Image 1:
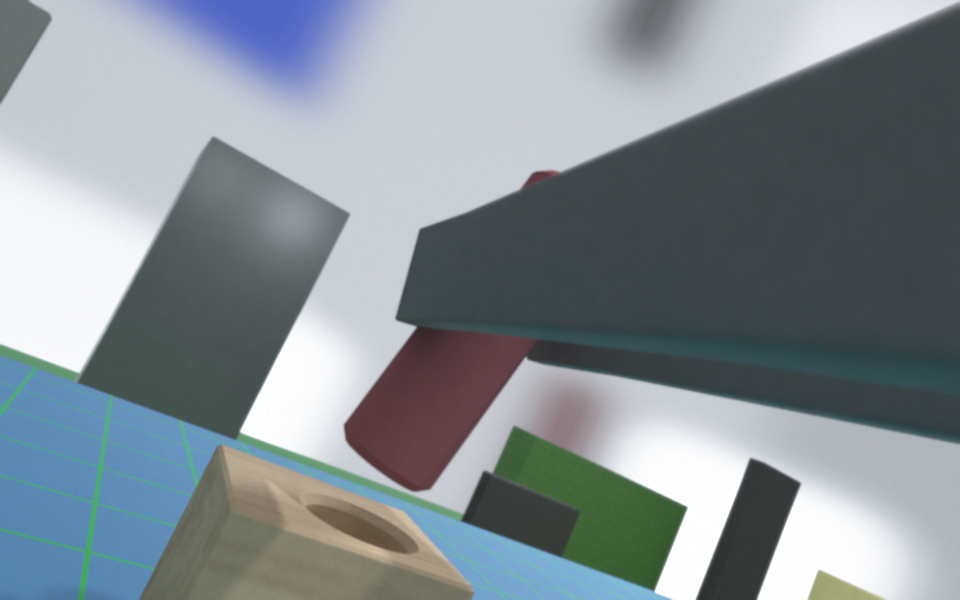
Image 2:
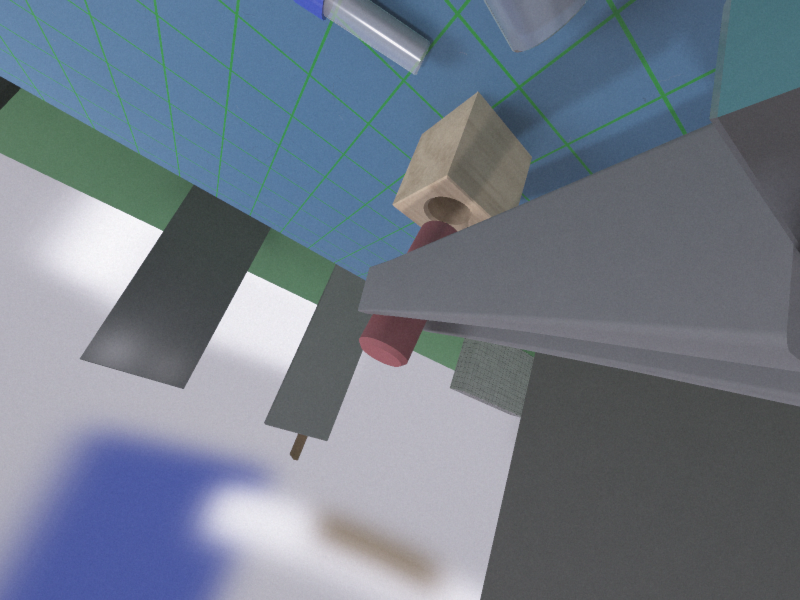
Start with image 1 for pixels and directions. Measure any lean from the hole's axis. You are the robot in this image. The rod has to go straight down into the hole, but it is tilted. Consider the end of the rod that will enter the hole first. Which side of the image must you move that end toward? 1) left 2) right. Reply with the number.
2
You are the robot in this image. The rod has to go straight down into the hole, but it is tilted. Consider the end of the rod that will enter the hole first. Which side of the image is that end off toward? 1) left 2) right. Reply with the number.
1
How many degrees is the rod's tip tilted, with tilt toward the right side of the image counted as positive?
-11.4°
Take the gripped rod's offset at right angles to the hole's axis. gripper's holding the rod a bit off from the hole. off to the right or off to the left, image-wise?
to the left
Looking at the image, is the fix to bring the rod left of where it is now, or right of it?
The fix is to bring it right.
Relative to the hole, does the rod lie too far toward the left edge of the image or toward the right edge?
It lies too far toward the left edge.
